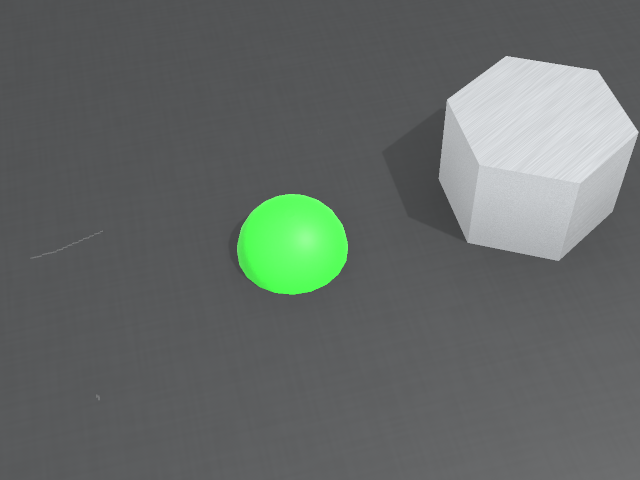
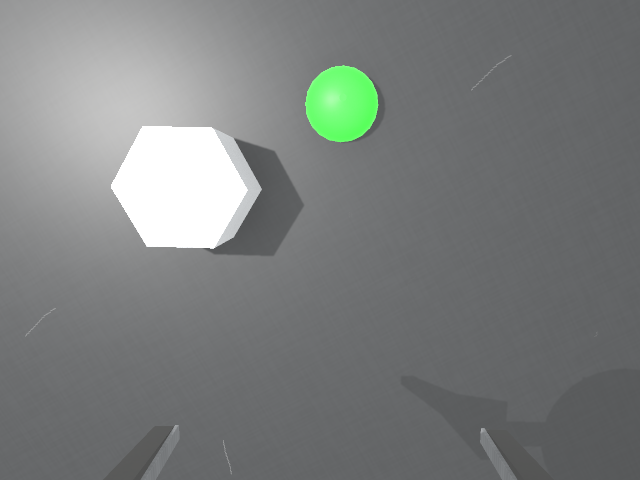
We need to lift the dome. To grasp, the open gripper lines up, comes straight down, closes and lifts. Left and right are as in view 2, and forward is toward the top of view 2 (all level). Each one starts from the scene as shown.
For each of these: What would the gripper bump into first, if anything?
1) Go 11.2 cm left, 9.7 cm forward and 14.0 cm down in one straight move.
The hexagonal solid steel block
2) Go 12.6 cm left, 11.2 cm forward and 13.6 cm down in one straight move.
The hexagonal solid steel block
